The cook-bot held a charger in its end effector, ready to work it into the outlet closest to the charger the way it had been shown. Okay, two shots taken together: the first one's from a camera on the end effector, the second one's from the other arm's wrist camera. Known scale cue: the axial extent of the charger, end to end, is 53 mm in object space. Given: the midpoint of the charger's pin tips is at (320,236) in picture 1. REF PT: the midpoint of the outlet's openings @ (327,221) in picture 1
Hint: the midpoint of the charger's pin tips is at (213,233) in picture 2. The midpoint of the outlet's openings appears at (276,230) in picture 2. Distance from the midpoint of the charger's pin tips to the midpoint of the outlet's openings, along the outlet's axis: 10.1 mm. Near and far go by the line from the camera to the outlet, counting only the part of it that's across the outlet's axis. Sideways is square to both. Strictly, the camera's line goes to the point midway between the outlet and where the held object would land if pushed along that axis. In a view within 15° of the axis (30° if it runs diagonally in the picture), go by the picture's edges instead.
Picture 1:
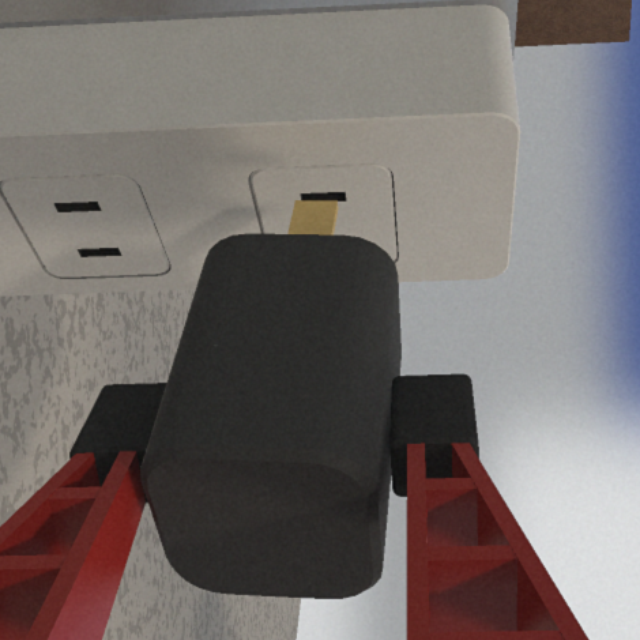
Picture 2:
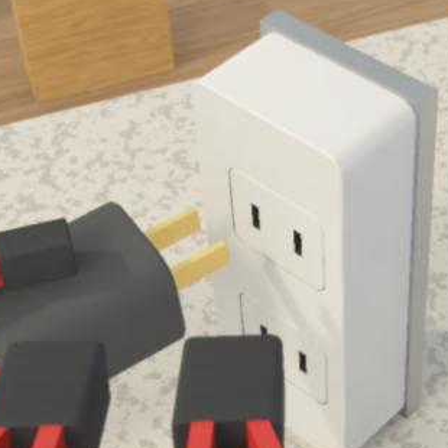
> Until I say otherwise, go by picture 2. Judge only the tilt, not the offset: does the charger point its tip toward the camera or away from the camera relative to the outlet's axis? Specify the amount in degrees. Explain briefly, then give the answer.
If it were straight, the charger would be seen about 62° from end-on
It's seen about 74° from end-on
Its tail end leans 74 - 62 = 12° away from the camera, so its tip points toward the camera
So: toward, 12°

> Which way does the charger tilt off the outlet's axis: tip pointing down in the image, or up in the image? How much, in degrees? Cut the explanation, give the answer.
down, 8°

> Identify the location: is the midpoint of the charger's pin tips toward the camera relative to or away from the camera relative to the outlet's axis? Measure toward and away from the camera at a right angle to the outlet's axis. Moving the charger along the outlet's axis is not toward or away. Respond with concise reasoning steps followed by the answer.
Picture 2: tip at (213,233), outlet at (276,230)
Picture 1: tip at (320,236), outlet at (327,221)
Let g be the gap along the axis, d the offset away from picture 2's camera, and s the offset downward in picture 2
s ≈ -7.8 mm
In picture 2 it looks 11.6 mm out along the axis: 0.86 g + 0.5 d + 0.01 s = 11.6
In picture 1 it looks -0.9 mm across the axis (right is positive): -0.86 d - 0.51 s = -0.9
Solving: g = 10.3 mm, d = 5.7 mm
So: away
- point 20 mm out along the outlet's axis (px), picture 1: (324,324)
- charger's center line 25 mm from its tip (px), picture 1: (298,355)
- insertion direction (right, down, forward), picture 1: [0.00, -0.83, 0.55]
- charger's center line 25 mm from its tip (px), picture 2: (113,286)
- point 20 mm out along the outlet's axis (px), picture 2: (211,279)
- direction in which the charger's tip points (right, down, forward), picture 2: [0.84, -0.45, 0.30]
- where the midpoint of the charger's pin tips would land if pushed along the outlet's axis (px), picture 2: (245,209)
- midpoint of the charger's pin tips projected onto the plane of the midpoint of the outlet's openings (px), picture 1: (322,184)

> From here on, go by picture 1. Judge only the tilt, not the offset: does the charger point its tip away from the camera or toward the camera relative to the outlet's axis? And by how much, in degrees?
away, 13°

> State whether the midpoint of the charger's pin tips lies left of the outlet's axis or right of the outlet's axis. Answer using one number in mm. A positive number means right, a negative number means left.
-1.0
